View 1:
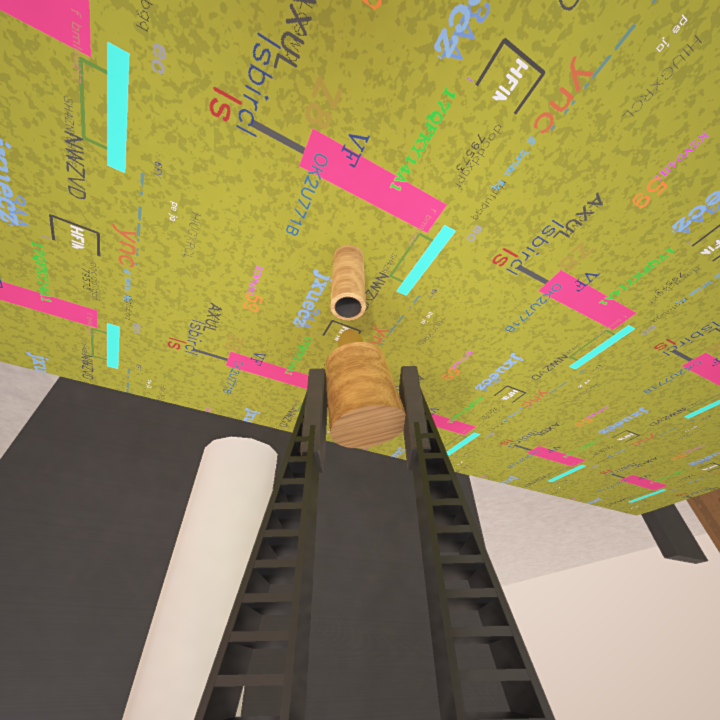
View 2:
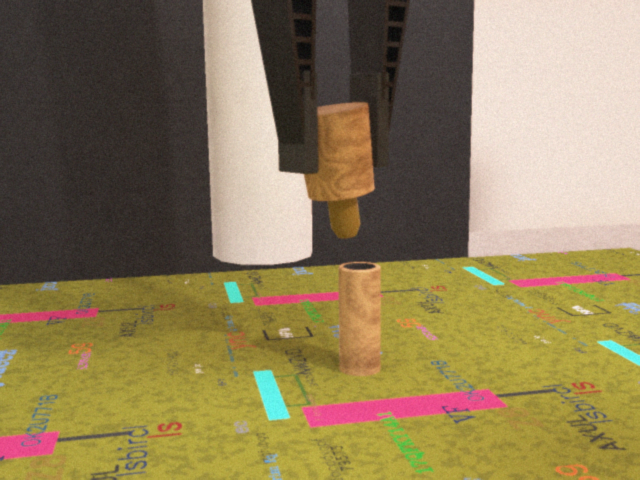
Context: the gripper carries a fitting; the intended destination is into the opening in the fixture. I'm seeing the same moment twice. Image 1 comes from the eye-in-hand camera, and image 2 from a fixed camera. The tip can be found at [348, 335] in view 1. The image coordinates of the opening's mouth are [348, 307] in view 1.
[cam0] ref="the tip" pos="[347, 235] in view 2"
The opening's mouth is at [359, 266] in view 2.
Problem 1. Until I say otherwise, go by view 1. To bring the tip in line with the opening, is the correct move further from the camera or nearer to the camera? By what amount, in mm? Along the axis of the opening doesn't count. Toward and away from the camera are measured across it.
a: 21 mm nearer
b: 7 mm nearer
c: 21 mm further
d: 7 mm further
b
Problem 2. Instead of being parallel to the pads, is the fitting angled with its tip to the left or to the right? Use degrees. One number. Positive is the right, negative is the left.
-9
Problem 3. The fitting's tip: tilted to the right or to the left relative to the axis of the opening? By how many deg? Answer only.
Left, 9°
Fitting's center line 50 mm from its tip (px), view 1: [368, 425]
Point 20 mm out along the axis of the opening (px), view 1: [347, 336]
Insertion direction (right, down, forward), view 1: [-0.02, -0.74, 0.67]
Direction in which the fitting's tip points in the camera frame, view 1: [-0.17, -0.73, 0.66]
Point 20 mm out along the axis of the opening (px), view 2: [359, 216]
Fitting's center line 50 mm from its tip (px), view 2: [330, 111]
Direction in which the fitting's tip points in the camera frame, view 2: [0.14, 0.95, 0.28]
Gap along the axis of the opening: 12 mm
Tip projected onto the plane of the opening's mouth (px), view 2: [347, 263]
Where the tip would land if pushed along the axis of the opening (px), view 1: [348, 318]
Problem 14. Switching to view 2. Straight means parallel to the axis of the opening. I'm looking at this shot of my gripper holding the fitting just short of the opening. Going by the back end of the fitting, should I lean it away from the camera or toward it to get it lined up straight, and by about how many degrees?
Away from the camera, 6°
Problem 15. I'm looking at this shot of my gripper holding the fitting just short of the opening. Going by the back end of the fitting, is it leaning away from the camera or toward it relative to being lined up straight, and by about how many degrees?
Toward the camera, 6°
